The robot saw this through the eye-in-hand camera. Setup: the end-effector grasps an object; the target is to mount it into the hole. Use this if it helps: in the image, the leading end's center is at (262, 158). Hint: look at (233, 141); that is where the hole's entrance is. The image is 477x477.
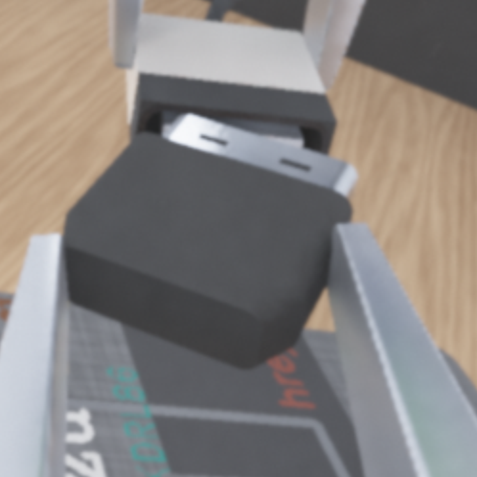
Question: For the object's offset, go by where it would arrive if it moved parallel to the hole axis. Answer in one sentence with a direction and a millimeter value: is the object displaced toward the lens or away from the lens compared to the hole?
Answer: It is displaced 3.8 mm toward the lens.

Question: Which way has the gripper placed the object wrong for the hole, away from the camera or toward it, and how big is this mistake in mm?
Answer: Toward the camera, 3.8 mm.

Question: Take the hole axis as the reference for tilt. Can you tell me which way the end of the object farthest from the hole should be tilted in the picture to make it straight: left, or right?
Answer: Right

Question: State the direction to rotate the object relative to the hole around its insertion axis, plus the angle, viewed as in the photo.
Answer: clockwise, 6°

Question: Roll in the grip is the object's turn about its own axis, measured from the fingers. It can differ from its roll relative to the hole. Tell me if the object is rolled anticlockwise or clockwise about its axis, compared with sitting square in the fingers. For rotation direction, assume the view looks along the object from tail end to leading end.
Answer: Clockwise
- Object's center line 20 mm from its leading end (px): (206, 237)
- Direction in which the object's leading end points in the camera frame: [0.46, -0.54, 0.71]
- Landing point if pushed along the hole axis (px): (251, 115)
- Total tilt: 30°
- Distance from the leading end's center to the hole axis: 5.3 mm
